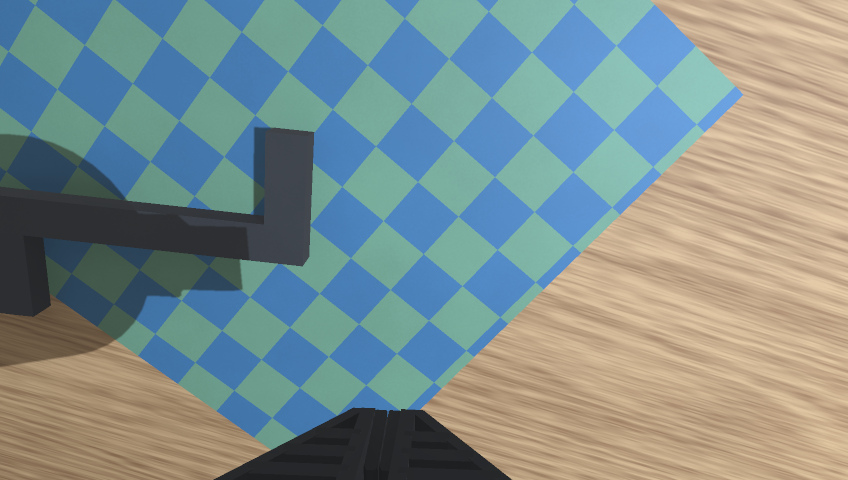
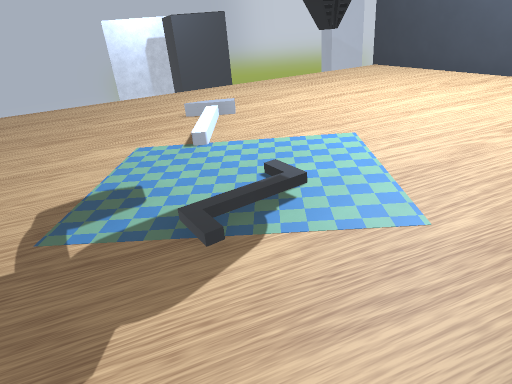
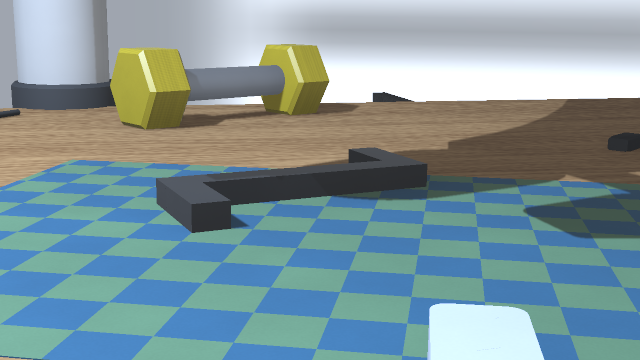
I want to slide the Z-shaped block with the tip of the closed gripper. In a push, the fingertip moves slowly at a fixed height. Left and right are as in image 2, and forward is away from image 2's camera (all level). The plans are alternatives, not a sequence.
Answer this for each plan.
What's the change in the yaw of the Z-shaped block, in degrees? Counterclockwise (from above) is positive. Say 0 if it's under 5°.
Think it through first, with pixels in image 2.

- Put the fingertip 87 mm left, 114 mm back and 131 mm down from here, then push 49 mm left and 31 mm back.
Center of mass: [247, 194]
Path: [246, 217] to [179, 242]
Looking along the push, its line passes 36 mm left of the center of mass.
Pushing on the left turns it clockwise.
Answer: -12

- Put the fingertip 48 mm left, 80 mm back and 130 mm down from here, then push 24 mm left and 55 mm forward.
Center of mass: [247, 194]
Path: [289, 194] to [261, 173]
Looking along the push, its line passes 32 mm right of the center of mass.
Pushing on the right turns it counterclockwise.
Answer: 30

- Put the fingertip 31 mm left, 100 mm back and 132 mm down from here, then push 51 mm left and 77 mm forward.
Center of mass: [247, 194]
Path: [312, 205] to [253, 175]
Looking along the push, its line passes 31 mm right of the center of mass.
Pushing on the right turns it counterclockwise.
Answer: 35

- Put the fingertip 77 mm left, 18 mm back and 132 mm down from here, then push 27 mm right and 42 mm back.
Center of mass: [247, 194]
Path: [257, 172] to [286, 186]
Looking along the push, its line passes 38 mm left of the center of mass.
Pushing on the left turns it clockwise.
Answer: -17
